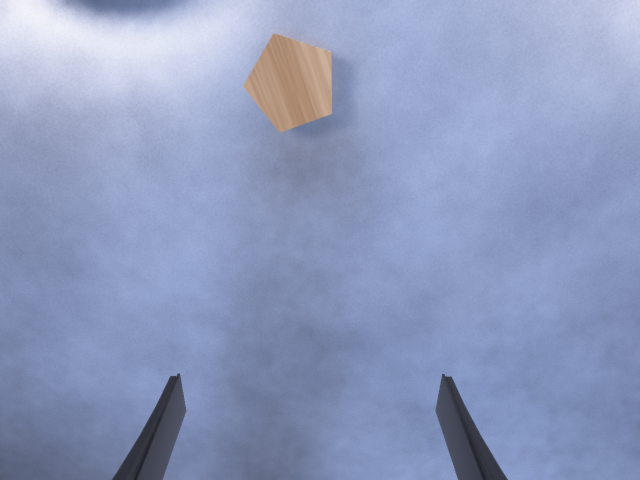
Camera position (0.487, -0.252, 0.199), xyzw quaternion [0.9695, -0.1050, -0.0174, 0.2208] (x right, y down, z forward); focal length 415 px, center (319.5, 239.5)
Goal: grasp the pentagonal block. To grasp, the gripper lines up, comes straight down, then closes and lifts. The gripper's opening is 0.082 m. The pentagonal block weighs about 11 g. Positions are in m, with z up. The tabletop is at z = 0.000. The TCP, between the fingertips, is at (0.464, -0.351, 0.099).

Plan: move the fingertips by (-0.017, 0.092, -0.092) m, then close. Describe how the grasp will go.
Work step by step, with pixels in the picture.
Open fingertips: (132, 78) and (323, 81)
Their height above the table: 0.007 m
Way in: a finger hits the pentagonal block at (325, 62).
Answer: A finger hits the pentagonal block on the way in.
